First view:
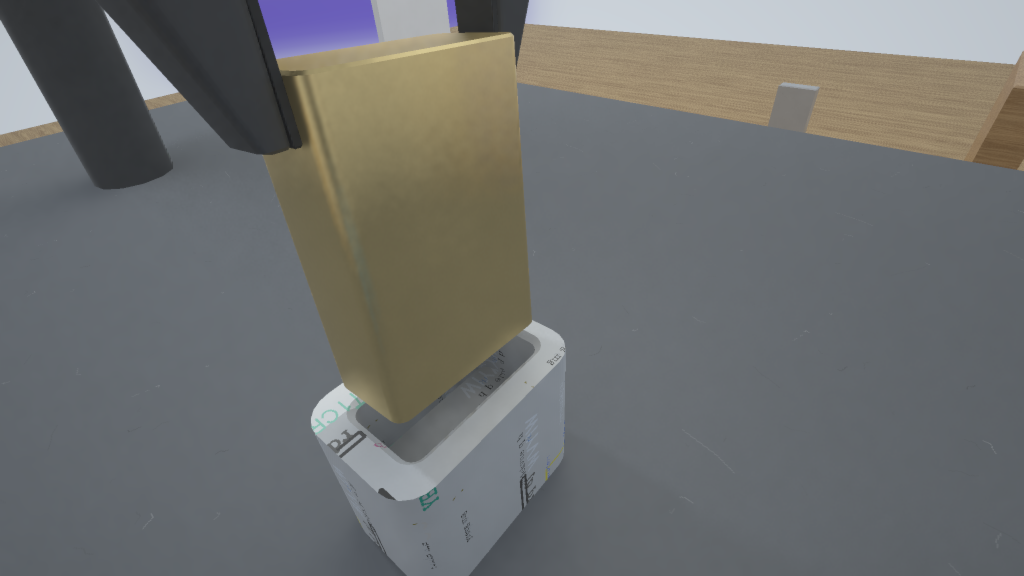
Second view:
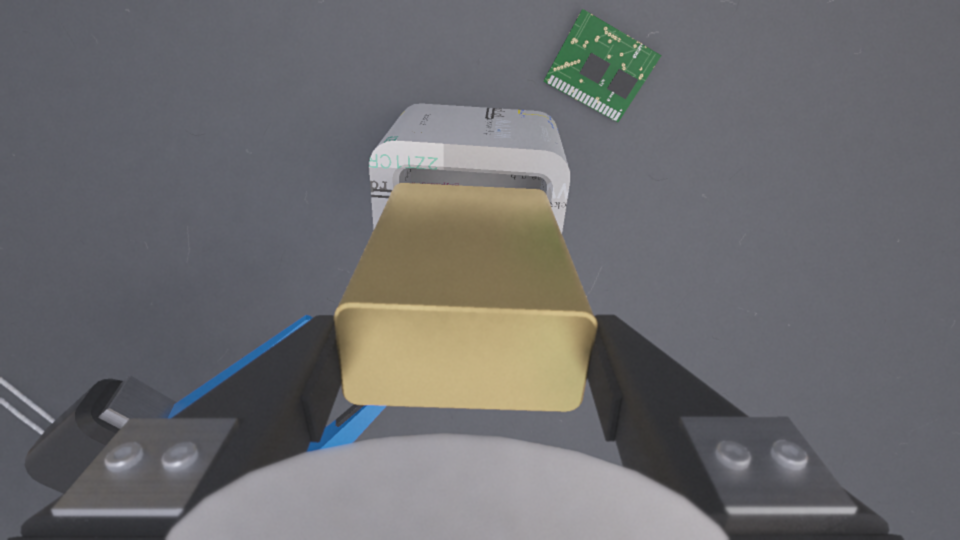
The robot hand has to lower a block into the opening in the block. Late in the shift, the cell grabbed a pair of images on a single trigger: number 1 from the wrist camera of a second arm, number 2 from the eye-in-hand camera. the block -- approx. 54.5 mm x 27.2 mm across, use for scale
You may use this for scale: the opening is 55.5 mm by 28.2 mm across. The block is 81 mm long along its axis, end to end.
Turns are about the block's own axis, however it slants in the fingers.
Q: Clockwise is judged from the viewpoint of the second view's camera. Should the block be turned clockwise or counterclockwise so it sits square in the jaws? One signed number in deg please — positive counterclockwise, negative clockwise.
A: 3
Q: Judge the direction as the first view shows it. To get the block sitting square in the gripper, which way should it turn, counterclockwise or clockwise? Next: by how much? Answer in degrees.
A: Counterclockwise, 3°
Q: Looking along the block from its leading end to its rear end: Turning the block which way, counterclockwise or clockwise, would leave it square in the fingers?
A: Clockwise
